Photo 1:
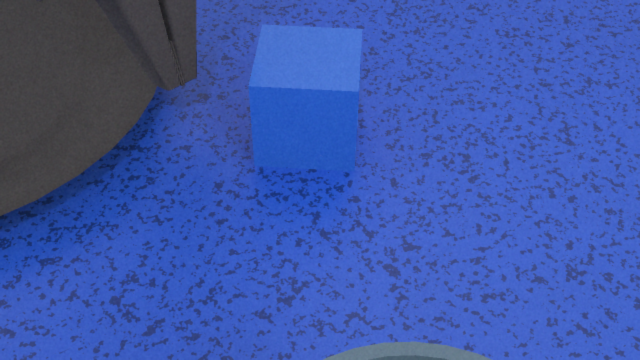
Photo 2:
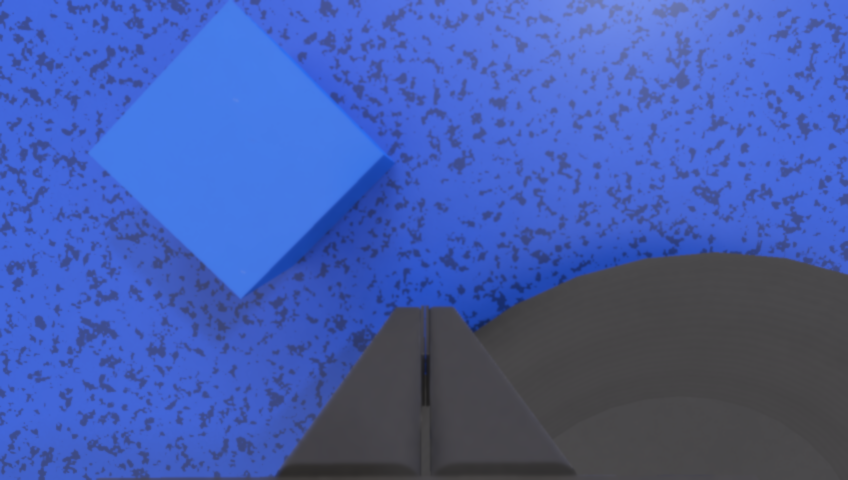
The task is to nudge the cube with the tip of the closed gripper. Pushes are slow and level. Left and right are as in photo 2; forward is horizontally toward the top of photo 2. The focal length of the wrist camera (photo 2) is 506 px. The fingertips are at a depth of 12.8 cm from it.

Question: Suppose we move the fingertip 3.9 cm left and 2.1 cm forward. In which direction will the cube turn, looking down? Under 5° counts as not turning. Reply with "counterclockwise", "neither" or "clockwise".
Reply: clockwise

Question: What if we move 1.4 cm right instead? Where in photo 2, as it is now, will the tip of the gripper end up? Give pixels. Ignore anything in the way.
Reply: (479, 329)
